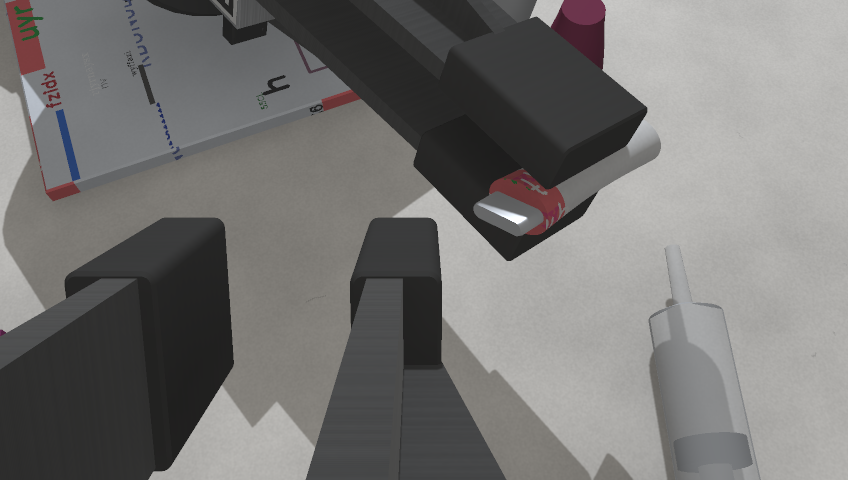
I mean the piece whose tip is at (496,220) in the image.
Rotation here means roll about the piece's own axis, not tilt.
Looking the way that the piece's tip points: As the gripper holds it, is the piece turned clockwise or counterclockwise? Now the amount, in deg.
clockwise, 25°

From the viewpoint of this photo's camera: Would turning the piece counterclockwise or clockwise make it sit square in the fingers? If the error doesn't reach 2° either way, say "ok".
clockwise

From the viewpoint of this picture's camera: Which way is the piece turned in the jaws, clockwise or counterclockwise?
counterclockwise
